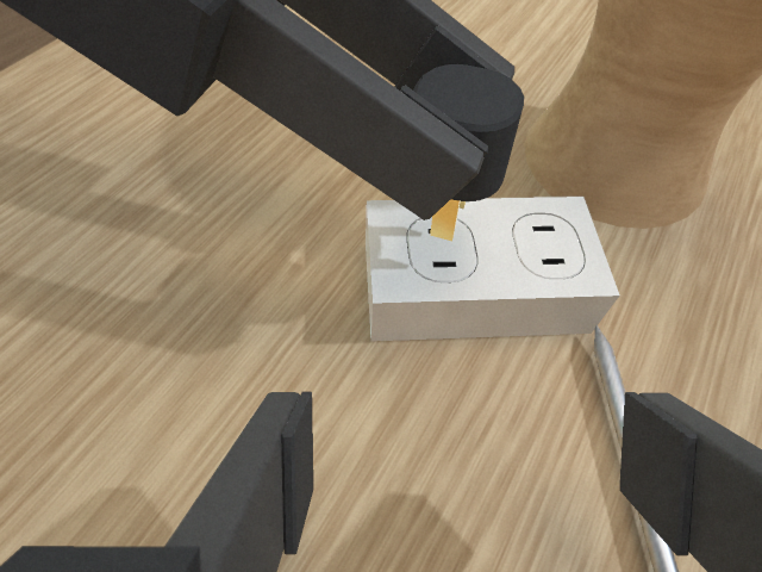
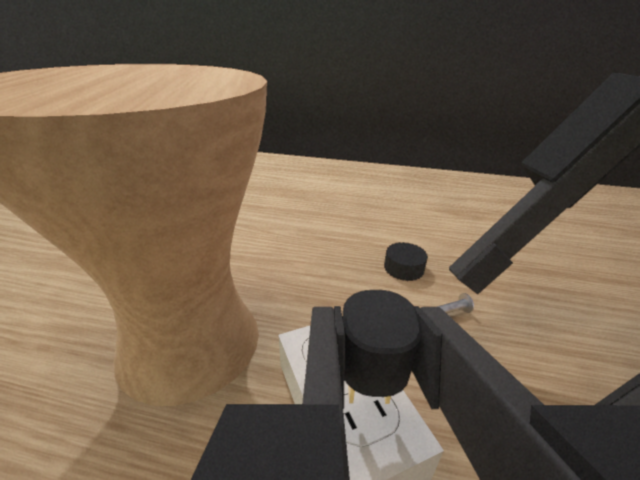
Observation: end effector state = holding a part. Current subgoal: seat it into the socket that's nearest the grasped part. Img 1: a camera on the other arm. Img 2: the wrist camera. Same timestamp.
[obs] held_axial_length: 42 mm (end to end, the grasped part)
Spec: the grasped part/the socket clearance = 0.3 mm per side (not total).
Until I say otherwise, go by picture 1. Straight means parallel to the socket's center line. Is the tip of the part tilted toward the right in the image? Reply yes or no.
yes
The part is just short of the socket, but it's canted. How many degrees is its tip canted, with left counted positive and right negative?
-2°
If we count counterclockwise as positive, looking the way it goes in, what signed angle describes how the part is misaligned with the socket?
-23°
